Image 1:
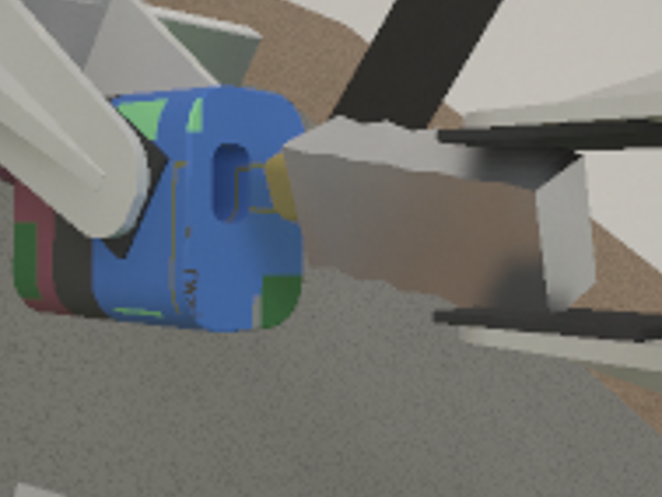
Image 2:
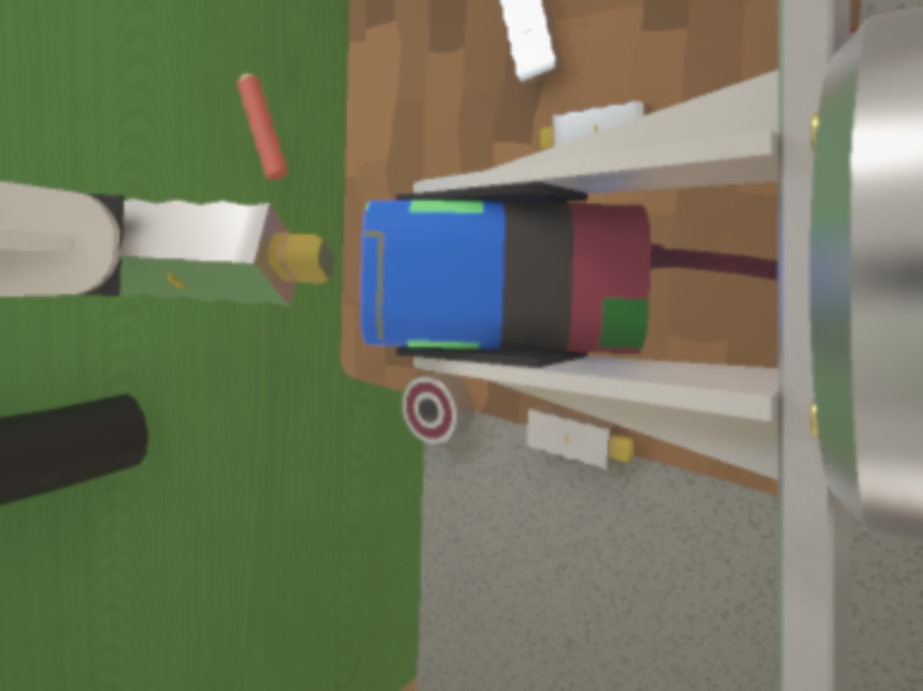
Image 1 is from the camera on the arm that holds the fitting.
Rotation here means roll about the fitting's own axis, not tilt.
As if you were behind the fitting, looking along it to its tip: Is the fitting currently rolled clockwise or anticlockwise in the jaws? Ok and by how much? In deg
anticlockwise, 26°
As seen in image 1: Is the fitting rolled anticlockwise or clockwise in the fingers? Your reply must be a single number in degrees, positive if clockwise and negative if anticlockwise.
-26
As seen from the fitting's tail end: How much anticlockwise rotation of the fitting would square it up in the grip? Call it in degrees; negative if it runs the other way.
-26
